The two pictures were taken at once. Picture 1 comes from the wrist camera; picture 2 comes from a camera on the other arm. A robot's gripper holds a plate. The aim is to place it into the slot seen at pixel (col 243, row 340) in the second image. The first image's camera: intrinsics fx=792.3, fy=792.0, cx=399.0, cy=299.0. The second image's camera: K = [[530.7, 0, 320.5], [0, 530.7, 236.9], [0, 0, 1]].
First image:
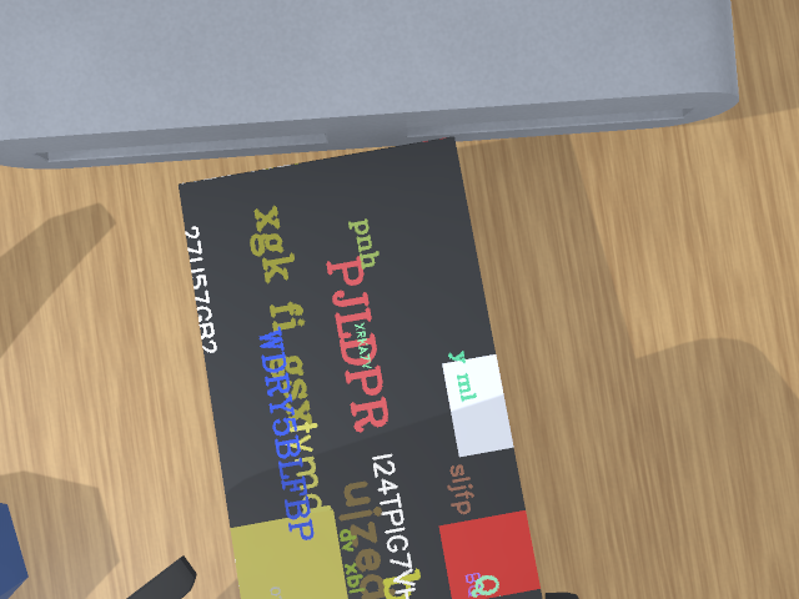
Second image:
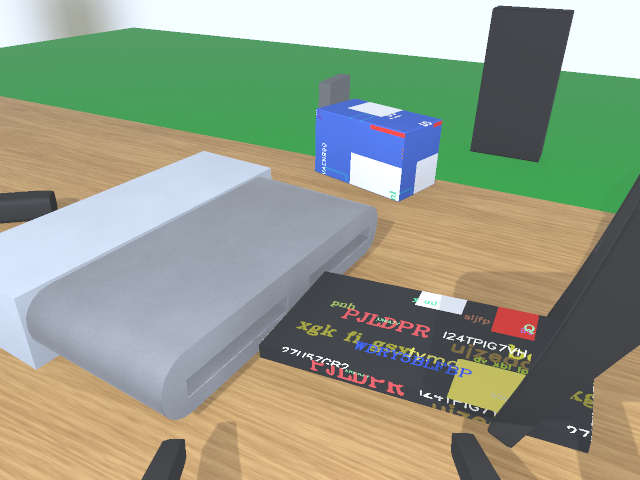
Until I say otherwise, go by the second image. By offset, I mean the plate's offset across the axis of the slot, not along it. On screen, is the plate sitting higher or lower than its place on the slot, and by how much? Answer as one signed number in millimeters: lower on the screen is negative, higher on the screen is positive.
+17 mm

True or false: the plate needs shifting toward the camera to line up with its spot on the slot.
True

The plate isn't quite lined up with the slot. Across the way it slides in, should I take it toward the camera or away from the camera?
toward

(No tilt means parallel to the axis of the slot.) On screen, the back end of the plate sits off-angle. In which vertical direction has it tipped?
Up
